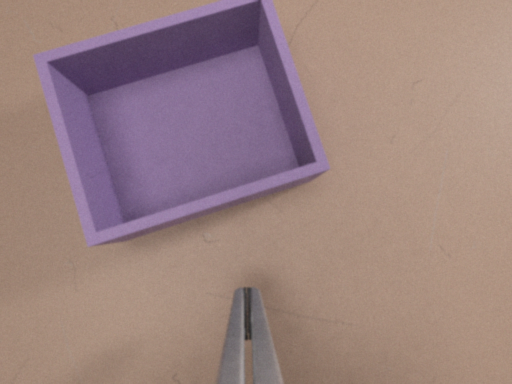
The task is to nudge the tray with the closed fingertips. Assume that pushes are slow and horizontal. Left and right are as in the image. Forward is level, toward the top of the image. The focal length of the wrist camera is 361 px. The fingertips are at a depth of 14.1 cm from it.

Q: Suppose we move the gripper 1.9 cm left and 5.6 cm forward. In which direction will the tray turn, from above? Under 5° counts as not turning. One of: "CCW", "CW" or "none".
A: none
